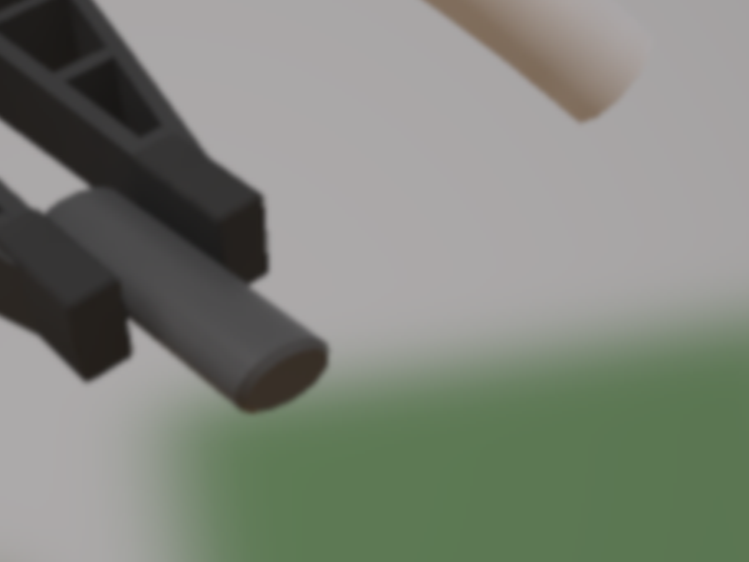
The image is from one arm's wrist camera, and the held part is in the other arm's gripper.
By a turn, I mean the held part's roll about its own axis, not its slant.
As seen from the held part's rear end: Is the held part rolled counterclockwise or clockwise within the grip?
counterclockwise

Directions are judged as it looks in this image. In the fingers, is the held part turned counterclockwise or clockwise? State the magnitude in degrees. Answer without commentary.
14° clockwise

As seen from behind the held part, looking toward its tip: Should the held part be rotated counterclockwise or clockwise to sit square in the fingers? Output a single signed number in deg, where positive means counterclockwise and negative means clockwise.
-14
